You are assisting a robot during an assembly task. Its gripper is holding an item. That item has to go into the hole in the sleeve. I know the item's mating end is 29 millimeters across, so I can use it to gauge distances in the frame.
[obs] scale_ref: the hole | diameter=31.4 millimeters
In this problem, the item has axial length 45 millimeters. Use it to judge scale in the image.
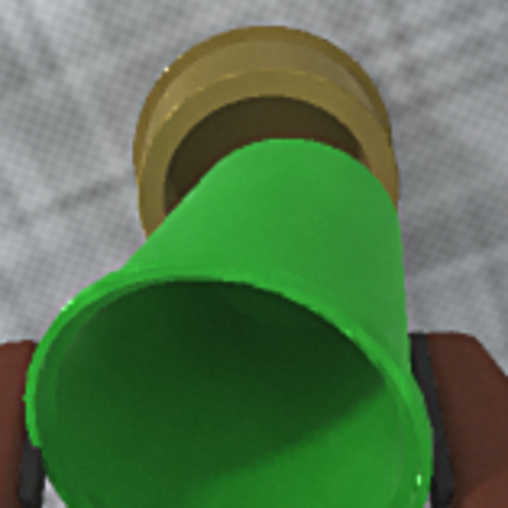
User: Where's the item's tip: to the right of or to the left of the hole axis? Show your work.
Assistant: Tip at (292, 239), hole at (267, 198)
Gap along the axis ≈ 15.2 mm
Pushed straight in, it lands at (284, 198)
Its miss has a component of 17.1 px to the right
Scale that way ≈ 6.74 px/mm
Offset = 17.1 / 6.74 = 2.5 mm
Final answer: right
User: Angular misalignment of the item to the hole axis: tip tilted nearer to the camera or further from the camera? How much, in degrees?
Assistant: nearer, 2 deg
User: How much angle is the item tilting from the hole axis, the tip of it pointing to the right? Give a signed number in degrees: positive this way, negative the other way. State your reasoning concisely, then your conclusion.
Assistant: Tip at (292, 239)
30 mm back along its center line: (248, 362)
If it were straight, that would be at (312, 350)
The difference has a component of 65.0 px to the left
At about 9.27 px/mm, that's 65.0 / 9.27 = 7.0 mm
Its back end leans asin(7.0 / 30) = 13° that way, so its tip points to the right
Final answer: 13
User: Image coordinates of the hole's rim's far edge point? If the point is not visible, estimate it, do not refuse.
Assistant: (282, 290)
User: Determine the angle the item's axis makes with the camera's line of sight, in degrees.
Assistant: 28 deg
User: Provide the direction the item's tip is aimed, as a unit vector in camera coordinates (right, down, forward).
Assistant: [0.27, -0.48, 0.84]
